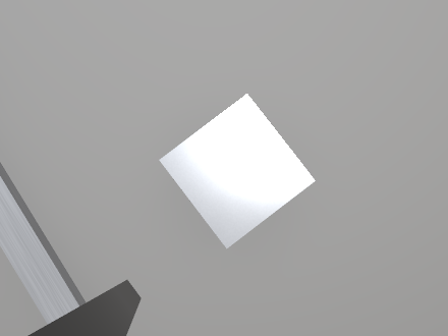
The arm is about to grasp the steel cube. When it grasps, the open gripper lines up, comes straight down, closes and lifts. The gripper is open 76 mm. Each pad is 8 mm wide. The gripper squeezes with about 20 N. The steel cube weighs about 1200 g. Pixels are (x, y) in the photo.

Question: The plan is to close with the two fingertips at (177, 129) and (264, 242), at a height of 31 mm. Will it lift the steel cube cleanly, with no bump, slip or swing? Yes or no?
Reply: Yes
